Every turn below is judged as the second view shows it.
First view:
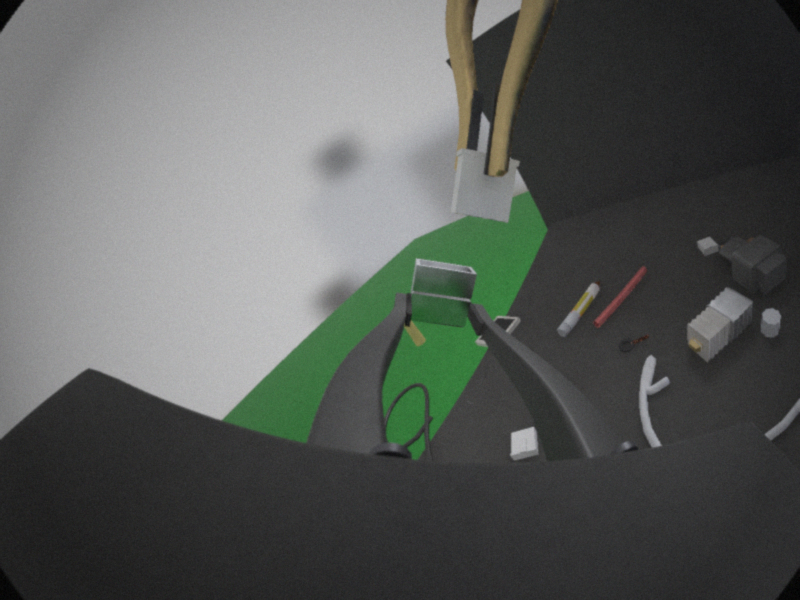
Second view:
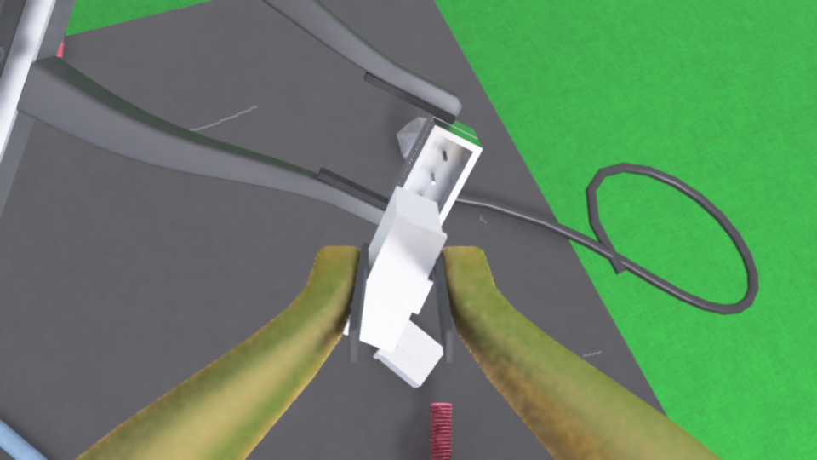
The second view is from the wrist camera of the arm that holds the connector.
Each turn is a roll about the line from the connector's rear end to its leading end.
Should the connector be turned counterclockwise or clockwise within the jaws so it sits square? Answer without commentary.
Counterclockwise
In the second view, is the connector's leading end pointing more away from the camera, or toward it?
Away
